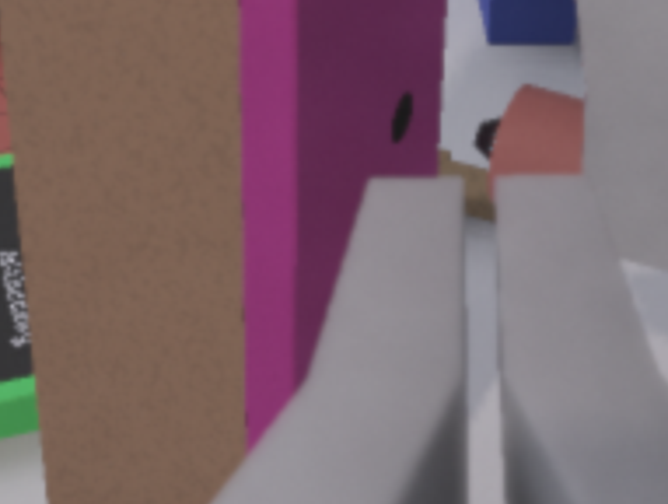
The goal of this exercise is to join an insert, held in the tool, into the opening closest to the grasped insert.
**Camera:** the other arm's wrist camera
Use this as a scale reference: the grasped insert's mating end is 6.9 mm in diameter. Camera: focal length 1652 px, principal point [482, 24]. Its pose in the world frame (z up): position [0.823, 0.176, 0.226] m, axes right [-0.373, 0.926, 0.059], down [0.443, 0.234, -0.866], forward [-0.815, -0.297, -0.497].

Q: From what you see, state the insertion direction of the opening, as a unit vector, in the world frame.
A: [0.00, -1.00, 0.00]

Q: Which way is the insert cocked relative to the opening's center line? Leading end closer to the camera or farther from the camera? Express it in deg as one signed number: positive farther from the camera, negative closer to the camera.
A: 1

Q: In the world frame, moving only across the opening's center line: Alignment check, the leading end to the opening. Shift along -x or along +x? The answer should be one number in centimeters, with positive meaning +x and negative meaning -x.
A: -0.1

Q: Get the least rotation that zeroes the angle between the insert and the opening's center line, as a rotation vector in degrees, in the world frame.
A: [0, 0, 1]

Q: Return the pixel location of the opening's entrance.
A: [402, 117]

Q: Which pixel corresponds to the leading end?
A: [480, 134]

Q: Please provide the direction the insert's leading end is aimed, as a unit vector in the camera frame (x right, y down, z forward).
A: [-0.92, -0.24, 0.31]

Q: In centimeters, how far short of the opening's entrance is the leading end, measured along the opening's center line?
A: 1.2 cm

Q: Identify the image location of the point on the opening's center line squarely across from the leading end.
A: [482, 139]

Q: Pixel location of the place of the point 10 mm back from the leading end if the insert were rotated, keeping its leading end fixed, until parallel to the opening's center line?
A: [546, 152]

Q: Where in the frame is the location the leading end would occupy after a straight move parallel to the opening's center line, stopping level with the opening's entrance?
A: [400, 112]

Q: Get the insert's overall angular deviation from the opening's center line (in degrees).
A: 1
